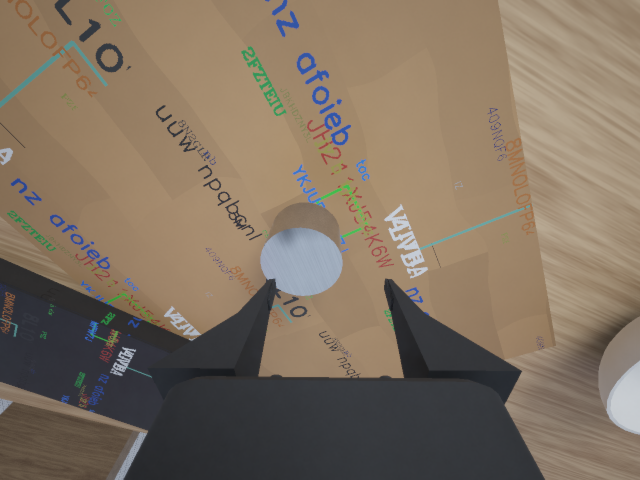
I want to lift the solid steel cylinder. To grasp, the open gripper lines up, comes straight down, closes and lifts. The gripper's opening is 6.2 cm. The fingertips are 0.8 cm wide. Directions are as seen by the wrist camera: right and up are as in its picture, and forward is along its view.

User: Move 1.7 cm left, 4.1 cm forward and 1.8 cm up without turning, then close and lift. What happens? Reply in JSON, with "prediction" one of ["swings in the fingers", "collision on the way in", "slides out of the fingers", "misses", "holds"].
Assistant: {"prediction": "holds"}

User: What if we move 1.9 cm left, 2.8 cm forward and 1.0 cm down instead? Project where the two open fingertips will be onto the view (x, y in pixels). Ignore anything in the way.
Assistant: (255, 292) and (346, 292)

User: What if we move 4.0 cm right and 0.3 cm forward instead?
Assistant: (344, 282) and (451, 282)

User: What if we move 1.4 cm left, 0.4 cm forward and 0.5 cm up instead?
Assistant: (253, 273) and (359, 273)

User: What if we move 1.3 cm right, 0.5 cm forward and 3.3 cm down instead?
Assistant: (300, 338) and (405, 338)

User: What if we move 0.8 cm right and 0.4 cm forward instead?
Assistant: (290, 282) and (396, 282)

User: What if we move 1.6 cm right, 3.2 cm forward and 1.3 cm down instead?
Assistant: (306, 295) and (396, 295)

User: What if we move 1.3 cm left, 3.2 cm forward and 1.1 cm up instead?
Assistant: (264, 259) and (354, 259)

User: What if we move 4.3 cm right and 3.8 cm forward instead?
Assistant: (344, 275) and (432, 275)
